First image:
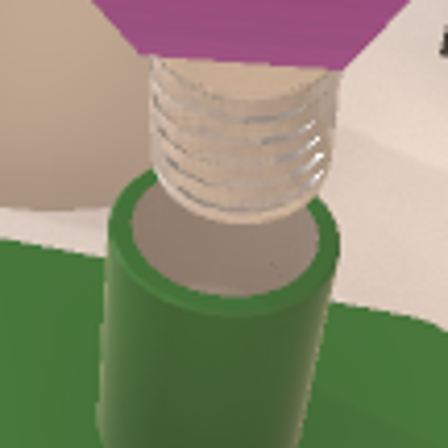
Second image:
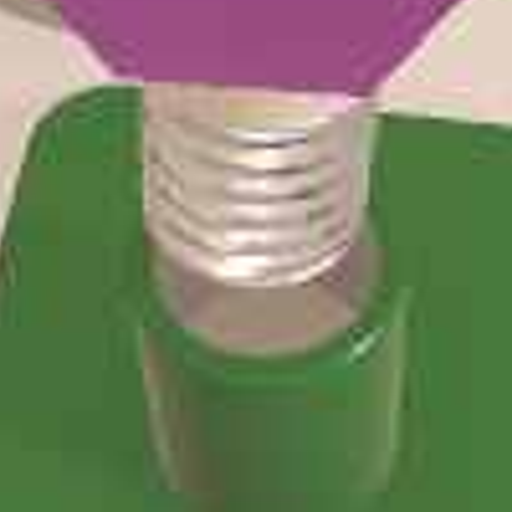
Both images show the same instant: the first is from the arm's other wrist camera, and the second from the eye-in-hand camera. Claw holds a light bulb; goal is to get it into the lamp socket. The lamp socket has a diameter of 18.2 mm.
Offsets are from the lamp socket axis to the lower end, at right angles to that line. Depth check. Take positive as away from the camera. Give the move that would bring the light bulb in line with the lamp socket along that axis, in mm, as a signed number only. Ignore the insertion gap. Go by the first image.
-1.0
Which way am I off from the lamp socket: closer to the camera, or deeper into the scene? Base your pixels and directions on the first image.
Deeper into the scene.
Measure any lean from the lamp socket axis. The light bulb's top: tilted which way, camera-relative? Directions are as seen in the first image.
Toward the camera.
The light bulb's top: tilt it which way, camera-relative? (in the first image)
Away from the camera.
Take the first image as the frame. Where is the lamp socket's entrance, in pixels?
(225, 228)
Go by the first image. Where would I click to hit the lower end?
(241, 160)
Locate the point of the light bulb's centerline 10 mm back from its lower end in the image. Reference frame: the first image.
(244, 82)
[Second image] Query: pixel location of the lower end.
(254, 209)
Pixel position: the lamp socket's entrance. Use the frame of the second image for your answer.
(266, 258)
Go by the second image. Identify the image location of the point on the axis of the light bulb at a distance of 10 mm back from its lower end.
(259, 113)
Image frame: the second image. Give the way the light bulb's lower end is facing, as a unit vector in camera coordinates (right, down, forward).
[-0.06, 0.59, 0.81]
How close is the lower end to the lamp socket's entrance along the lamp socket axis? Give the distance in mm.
8.0 mm
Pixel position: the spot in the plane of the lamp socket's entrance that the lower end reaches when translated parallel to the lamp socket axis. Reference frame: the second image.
(258, 268)
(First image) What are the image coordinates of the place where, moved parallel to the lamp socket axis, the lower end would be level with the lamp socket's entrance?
(232, 223)
